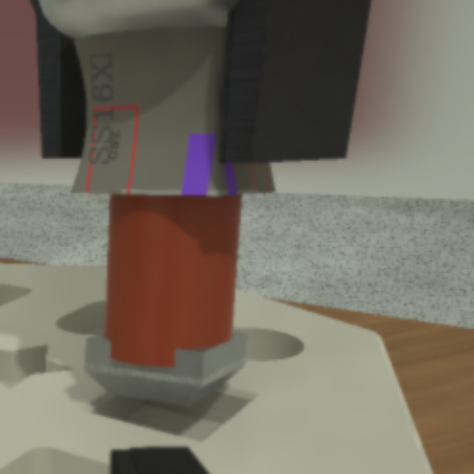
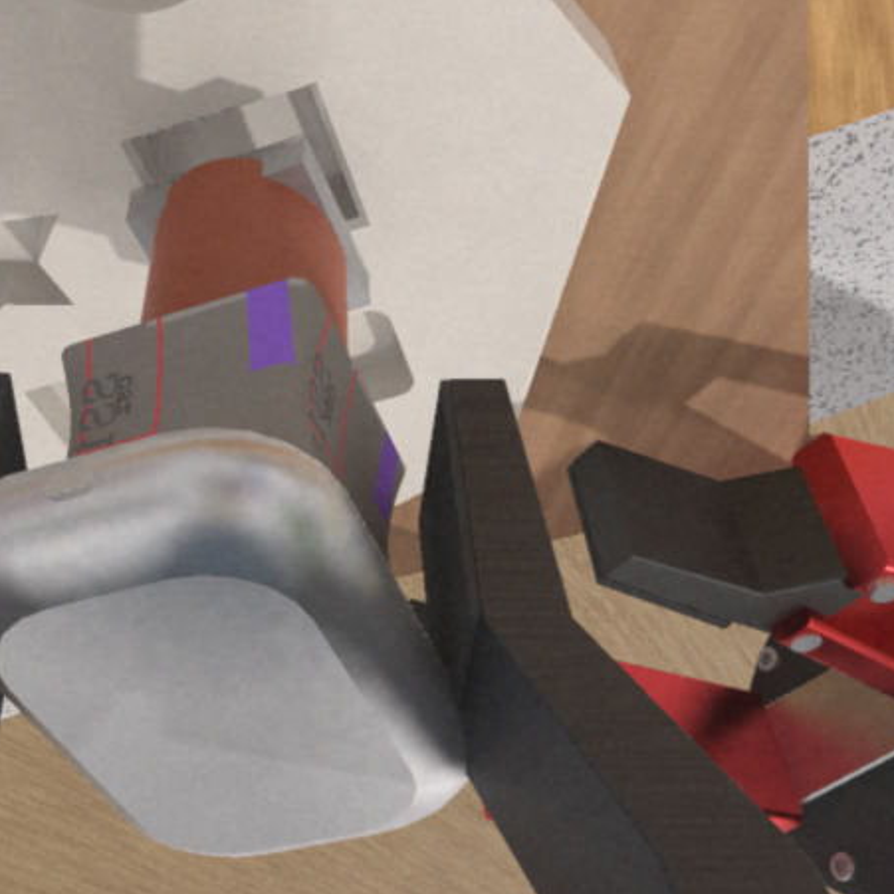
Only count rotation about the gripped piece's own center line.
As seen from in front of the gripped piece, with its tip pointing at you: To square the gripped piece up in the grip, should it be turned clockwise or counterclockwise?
Counterclockwise
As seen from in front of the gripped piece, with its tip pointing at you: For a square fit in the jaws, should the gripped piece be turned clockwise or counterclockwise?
Counterclockwise
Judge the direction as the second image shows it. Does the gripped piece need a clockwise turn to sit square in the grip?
Yes
